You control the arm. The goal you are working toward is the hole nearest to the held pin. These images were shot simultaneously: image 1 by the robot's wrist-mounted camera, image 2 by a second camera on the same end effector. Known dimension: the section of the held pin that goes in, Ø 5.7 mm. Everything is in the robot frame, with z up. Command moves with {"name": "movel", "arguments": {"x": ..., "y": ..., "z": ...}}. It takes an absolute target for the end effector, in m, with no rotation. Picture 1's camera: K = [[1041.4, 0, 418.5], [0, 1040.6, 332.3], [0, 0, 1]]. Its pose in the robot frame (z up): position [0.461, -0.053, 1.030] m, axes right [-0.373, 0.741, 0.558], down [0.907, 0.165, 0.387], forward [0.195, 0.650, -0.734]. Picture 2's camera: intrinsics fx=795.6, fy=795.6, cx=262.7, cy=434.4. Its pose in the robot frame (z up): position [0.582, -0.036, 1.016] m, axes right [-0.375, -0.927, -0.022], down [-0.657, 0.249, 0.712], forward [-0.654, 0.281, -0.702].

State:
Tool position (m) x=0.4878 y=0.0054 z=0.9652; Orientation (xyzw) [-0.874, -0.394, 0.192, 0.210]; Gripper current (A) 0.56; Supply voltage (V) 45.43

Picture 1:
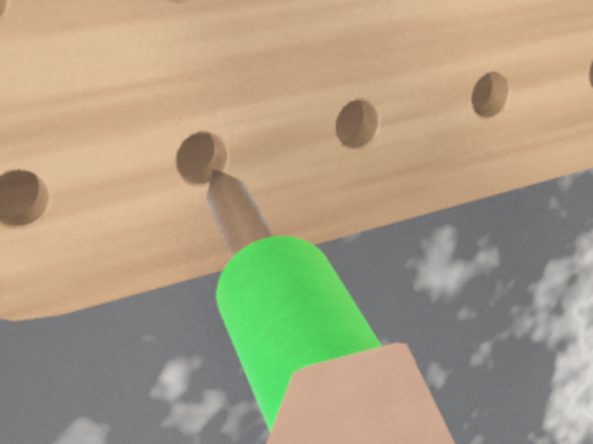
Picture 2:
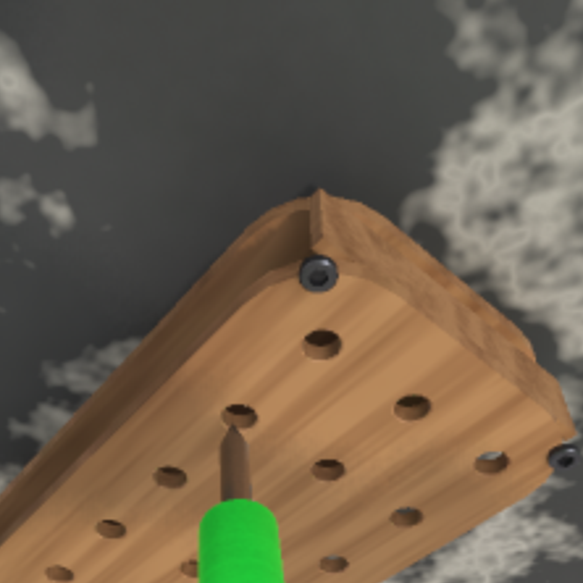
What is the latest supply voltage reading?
45.43 V
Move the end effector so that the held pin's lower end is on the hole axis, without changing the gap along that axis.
{"name": "movel", "arguments": {"x": 0.4869, "y": 0.0045, "z": 0.9652}}
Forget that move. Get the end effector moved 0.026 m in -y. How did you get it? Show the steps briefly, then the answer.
Now at x=0.4878 y=0.0054 z=0.9652
Move by x=0.0000 y=-0.0260 z=0.0000
x: 0.4878 + 0.0000 = 0.4878
y: 0.0054 - 0.0260 = -0.0206
z: 0.9652 + 0.0000 = 0.9652
=> {"name": "movel", "arguments": {"x": 0.4878, "y": -0.0206, "z": 0.9652}}
